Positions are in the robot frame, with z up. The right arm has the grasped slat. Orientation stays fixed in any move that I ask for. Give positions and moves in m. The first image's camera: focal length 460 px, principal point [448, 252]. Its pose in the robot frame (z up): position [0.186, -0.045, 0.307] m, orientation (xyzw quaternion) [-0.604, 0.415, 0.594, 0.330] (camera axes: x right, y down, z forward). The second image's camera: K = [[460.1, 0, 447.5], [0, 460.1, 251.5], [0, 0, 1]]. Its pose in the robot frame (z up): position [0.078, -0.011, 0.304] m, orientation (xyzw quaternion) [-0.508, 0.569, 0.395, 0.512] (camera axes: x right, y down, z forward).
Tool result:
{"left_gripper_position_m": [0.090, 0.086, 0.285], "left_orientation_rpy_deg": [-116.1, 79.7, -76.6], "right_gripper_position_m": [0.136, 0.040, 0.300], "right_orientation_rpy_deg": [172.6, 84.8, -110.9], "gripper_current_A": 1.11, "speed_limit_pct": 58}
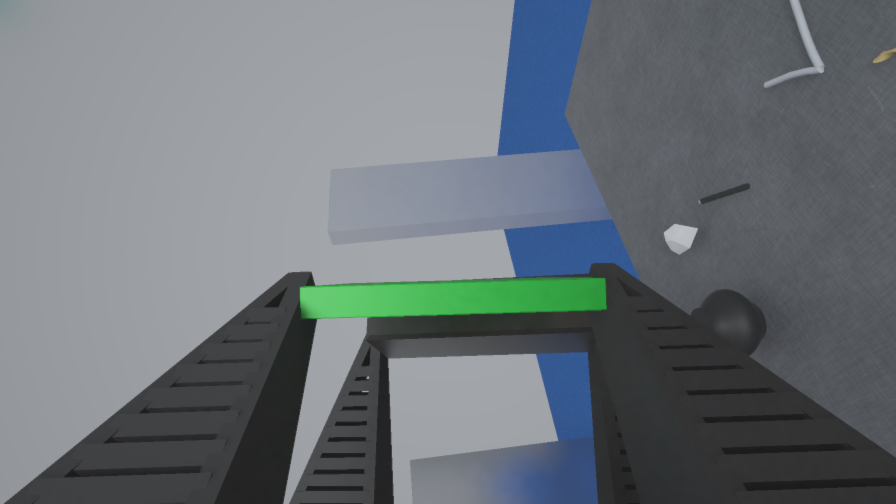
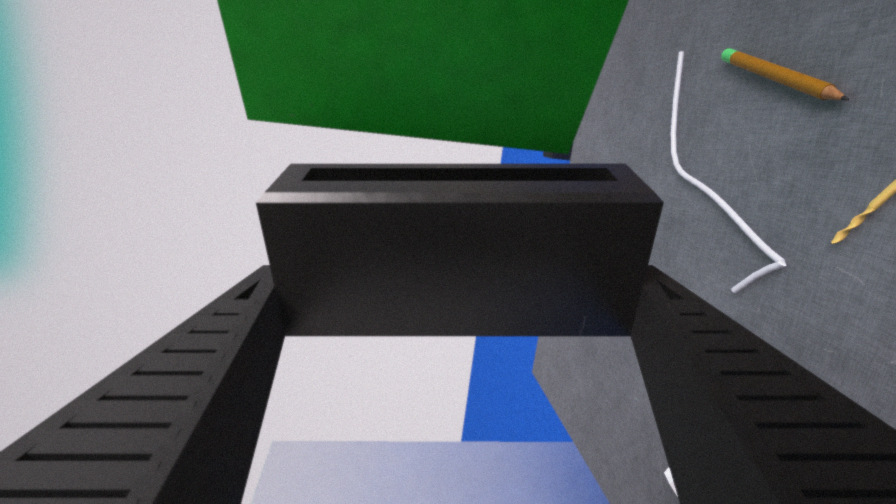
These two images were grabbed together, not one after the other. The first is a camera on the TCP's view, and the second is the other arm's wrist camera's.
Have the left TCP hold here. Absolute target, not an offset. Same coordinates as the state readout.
[0.090, 0.086, 0.285]
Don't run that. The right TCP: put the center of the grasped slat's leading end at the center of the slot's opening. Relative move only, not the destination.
[-0.007, 0.003, -0.010]
